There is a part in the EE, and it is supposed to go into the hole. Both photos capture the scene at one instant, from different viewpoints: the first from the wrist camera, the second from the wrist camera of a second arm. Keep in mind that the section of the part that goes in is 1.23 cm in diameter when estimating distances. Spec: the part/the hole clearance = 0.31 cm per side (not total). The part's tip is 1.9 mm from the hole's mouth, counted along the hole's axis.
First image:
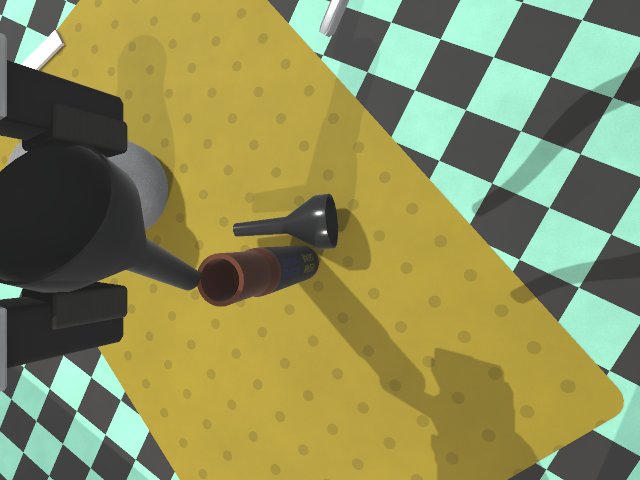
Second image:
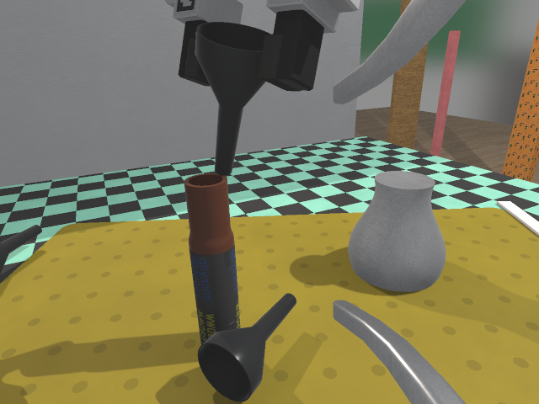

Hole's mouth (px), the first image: [219, 279]
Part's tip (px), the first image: [189, 279]
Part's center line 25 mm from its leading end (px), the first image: [156, 263]
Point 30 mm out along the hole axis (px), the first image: [172, 289]
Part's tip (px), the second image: [223, 170]
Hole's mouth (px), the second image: [205, 179]
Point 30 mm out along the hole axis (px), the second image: [200, 123]
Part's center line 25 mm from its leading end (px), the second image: [228, 131]
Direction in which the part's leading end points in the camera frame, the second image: [-0.19, 0.75, 0.63]
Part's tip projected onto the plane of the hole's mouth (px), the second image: [223, 173]
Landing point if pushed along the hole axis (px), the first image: [192, 278]

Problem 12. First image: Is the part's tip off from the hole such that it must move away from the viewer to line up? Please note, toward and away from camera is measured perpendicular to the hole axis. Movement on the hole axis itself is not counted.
No

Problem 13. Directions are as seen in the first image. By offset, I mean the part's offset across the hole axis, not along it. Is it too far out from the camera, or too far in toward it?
Too far out from the camera, 13.3 mm.

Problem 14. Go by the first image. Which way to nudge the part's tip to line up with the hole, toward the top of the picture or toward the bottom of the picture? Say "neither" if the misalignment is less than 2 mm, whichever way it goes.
Down

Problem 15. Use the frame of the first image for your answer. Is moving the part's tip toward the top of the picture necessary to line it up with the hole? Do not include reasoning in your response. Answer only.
No

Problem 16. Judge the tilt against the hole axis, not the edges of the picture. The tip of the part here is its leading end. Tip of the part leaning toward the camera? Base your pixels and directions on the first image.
No

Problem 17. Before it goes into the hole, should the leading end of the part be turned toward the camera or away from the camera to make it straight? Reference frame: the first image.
toward

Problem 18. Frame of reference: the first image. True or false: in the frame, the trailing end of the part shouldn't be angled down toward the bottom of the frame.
False

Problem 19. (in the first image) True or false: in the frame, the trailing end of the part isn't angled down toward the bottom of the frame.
True

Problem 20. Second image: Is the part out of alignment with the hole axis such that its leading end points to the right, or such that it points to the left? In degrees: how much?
Left, 8.6 degrees

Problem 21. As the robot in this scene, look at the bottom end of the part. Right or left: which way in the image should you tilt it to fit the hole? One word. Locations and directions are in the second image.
right
